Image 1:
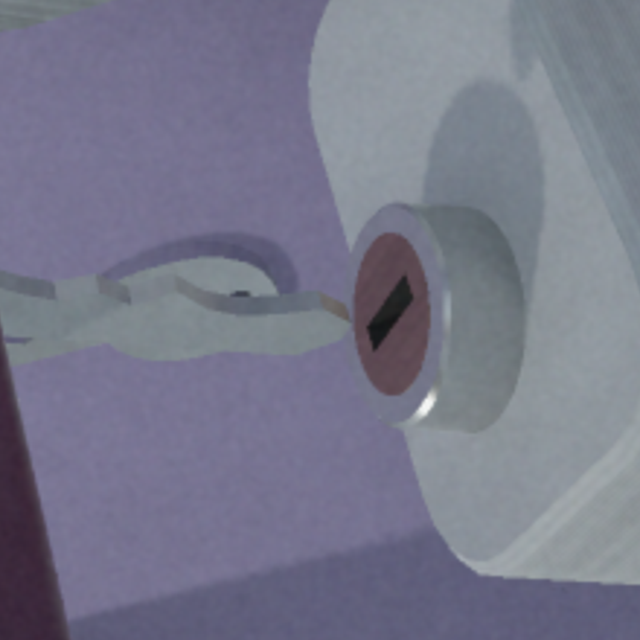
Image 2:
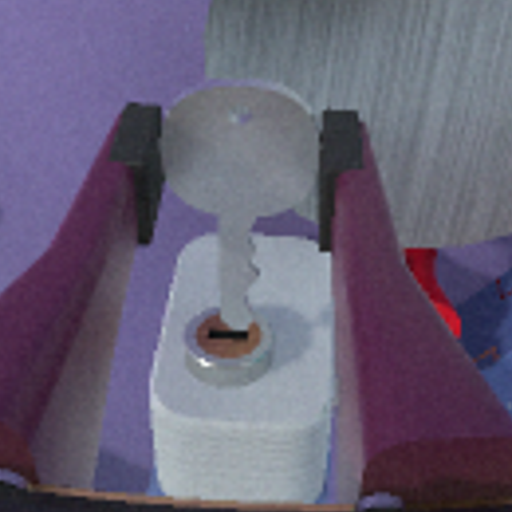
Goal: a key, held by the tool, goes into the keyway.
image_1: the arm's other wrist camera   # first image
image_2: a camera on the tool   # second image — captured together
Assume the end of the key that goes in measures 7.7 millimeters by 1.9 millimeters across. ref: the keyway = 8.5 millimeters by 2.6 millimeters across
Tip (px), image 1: (343, 322)
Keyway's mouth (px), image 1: (389, 313)
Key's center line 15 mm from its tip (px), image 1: (163, 310)
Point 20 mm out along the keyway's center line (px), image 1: (158, 297)
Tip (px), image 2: (239, 326)
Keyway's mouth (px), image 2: (228, 335)
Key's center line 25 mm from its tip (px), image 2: (239, 234)
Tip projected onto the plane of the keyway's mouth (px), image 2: (239, 345)
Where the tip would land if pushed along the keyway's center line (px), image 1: (411, 326)

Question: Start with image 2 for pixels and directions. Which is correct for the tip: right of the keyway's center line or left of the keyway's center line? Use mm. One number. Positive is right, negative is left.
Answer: 2

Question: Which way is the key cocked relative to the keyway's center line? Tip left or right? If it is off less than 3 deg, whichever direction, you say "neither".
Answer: neither

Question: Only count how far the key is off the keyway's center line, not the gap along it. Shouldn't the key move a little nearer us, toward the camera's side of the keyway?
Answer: No

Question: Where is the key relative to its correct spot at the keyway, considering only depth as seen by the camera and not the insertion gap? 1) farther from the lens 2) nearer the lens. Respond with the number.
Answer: 2
